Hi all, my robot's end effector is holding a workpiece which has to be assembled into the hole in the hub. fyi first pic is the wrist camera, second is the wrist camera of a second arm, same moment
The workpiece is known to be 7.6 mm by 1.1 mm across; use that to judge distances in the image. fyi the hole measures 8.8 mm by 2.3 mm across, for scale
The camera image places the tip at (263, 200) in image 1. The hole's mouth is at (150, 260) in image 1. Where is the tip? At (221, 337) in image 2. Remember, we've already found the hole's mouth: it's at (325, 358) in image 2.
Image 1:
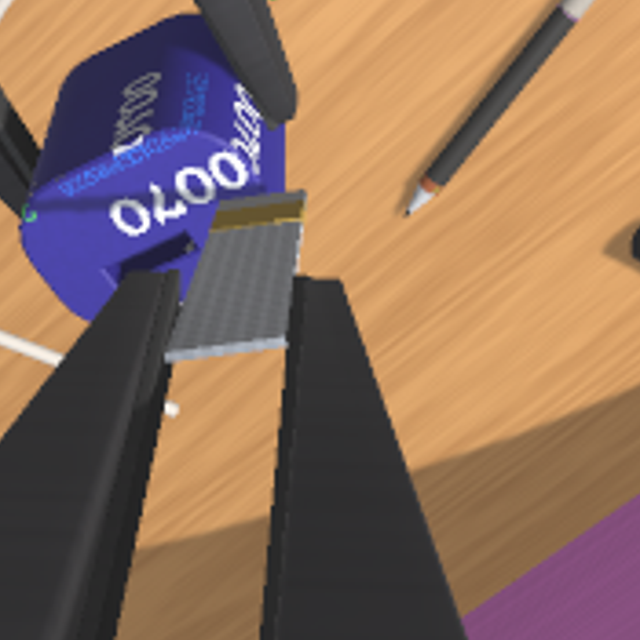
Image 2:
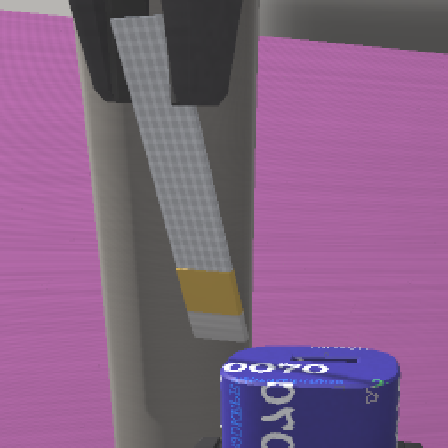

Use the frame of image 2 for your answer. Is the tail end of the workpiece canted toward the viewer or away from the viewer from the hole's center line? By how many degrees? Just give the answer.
Toward, 17°
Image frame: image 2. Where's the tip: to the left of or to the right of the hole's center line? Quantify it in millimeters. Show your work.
Tip at (221, 337), hole at (325, 358)
Gap along the axis ≈ 3.2 mm
Pushed straight in, it lands at (221, 360)
Its miss has a component of 103.4 px to the left
Scale that way ≈ 7.53 px/mm
Offset = 103.4 / 7.53 = 13.7 mm
Answer: Left, 13.7 mm
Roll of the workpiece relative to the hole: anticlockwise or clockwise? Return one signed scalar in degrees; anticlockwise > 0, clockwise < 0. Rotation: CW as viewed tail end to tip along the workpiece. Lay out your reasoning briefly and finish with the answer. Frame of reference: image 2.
Across its tip, its midline runs from (196, 334) to (247, 340)
Matched to the hole, that would run from (192, 340) to (250, 335)
So it's rolled about 20° clockwise
Answer: -20
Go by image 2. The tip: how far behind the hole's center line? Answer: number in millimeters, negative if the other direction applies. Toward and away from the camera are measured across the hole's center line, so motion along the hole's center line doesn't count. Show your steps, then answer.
Image 2: tip at (221, 337), hole at (325, 358)
Image 1: tip at (263, 200), hole at (150, 260)
Let g be the gap along the axis, d the offset away from image 2's camera, and s the offset to the right in image 2
s ≈ -13.7 mm
In image 2 it looks 2.6 mm out along the axis: 0.96 g + 0.27 d + 0.02 s = 2.6
In image 1 it looks 9.0 mm across the axis (right is positive): 0.72 d - 0.69 s = 9.0
Solving: g = 3.2 mm, d = -0.6 mm
Answer: -0.6
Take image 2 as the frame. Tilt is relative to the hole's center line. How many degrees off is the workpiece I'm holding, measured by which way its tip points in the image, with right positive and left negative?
9°
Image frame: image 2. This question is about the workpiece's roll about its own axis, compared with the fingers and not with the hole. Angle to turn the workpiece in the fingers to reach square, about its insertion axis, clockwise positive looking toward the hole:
+10°
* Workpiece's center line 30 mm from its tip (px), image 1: (236, 305)
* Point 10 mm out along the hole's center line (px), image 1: (139, 326)
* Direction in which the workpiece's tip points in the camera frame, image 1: [0.01, -0.17, 0.99]
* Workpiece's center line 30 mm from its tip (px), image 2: (163, 104)
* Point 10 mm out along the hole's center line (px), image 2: (326, 286)
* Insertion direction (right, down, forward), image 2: [-0.03, 0.97, 0.24]
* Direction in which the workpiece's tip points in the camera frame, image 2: [0.10, 0.85, 0.53]
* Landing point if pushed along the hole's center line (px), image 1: (264, 181)
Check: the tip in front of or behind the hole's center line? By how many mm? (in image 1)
In front, 9.8 mm
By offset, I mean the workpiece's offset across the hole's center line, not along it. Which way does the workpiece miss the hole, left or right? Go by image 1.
right
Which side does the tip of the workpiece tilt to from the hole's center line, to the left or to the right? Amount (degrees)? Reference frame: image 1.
Right, 4°
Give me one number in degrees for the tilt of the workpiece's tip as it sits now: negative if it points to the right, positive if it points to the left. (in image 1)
-4°
